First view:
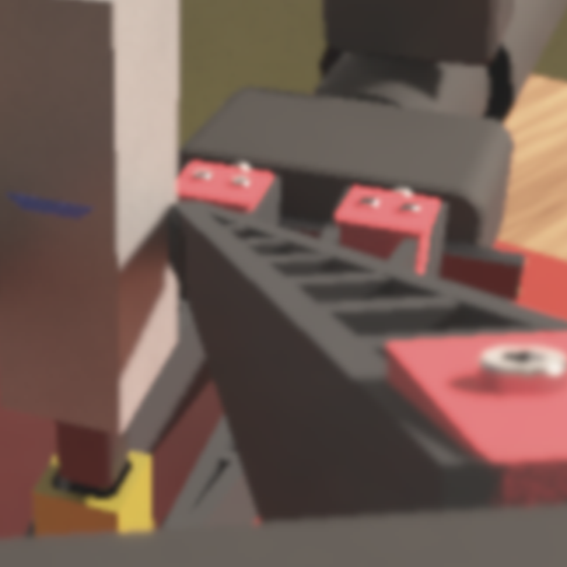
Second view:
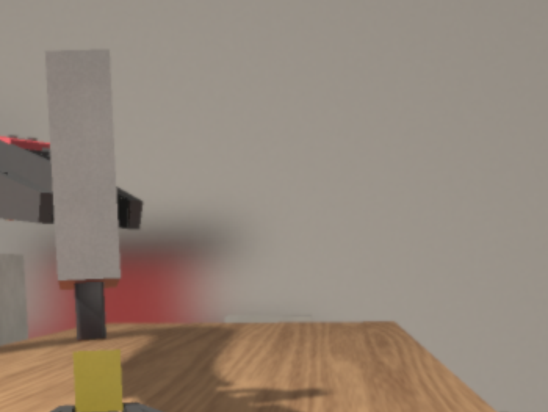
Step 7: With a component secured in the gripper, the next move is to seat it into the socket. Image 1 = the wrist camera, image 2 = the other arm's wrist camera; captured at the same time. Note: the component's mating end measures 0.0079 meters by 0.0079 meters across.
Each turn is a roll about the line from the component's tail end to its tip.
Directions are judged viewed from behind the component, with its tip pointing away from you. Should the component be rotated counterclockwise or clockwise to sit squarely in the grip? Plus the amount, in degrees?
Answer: 25° counterclockwise

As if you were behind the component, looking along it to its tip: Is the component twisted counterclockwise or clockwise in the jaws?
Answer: clockwise
